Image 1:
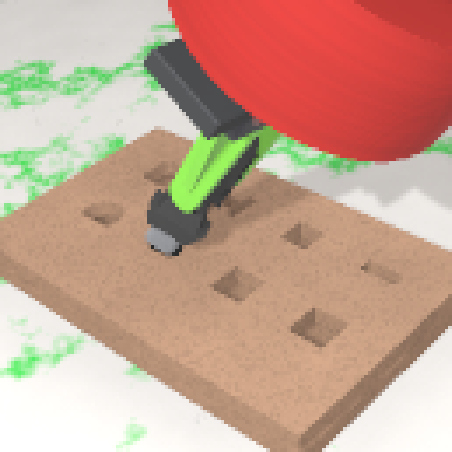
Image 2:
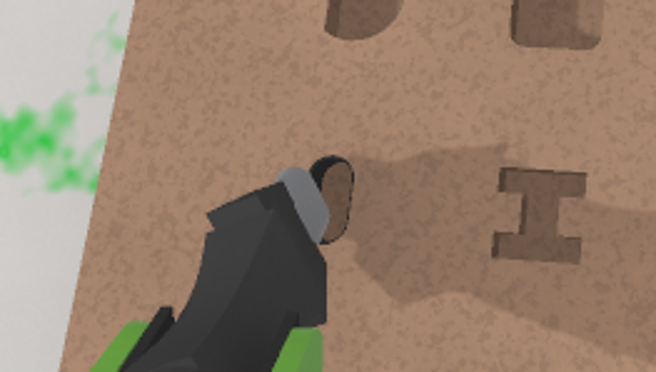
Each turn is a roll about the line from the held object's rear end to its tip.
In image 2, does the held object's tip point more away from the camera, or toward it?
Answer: Away
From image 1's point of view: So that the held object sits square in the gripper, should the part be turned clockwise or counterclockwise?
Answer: Clockwise
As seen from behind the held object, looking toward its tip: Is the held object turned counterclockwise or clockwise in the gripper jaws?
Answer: Counterclockwise
